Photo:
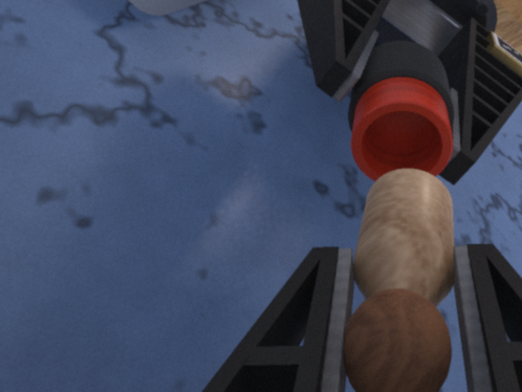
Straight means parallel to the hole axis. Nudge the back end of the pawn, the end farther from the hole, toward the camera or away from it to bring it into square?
Away from it
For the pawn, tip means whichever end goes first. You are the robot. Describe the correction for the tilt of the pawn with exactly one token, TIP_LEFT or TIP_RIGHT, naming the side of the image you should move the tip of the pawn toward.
TIP_LEFT
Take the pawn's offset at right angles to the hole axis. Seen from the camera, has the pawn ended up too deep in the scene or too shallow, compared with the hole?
Too deep
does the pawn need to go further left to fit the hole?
yes
